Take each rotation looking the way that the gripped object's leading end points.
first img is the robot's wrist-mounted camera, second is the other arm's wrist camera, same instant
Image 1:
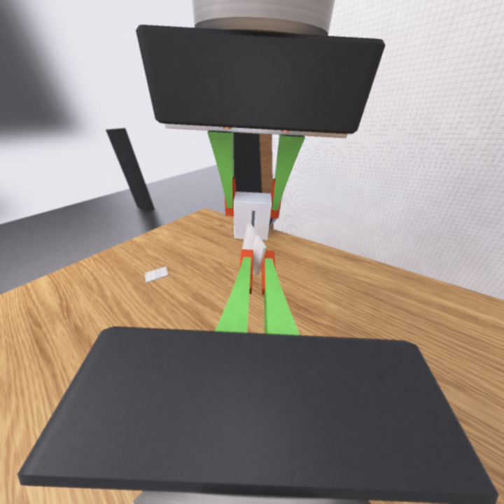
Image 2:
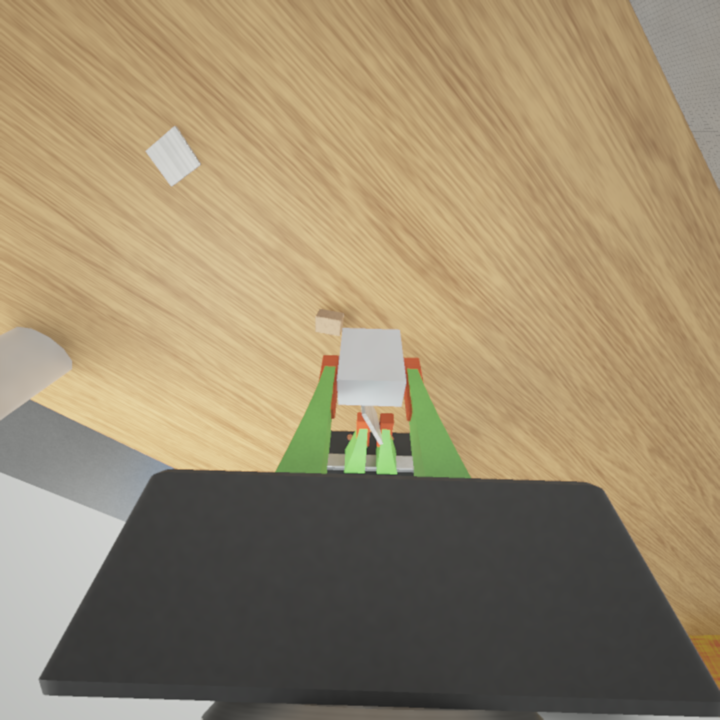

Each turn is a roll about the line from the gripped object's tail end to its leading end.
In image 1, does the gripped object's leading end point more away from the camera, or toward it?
Away
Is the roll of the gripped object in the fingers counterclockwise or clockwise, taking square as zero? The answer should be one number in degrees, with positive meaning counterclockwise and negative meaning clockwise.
-8
